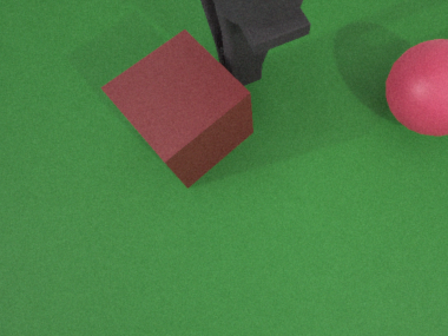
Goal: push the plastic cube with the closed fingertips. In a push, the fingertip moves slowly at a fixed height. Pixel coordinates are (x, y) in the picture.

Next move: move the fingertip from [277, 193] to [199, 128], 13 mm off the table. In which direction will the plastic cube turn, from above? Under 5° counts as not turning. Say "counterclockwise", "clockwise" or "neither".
neither
